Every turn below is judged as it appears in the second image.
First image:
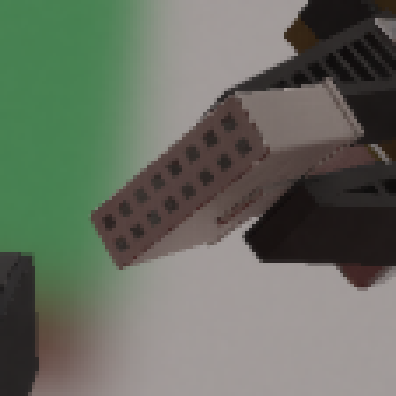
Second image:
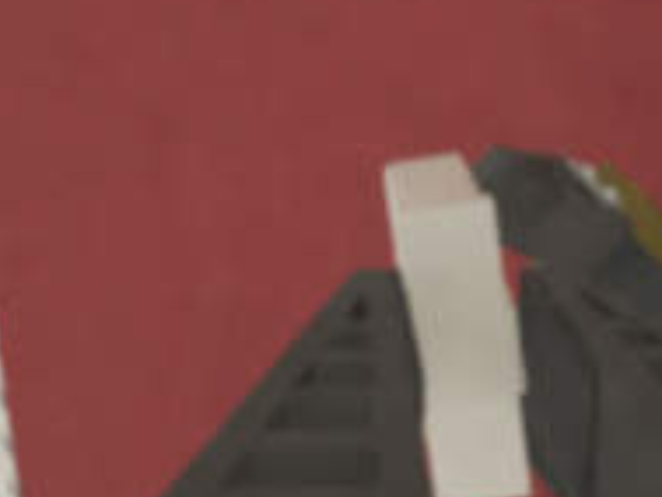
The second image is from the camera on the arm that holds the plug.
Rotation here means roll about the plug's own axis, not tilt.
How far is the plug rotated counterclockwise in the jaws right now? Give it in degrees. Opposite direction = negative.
9
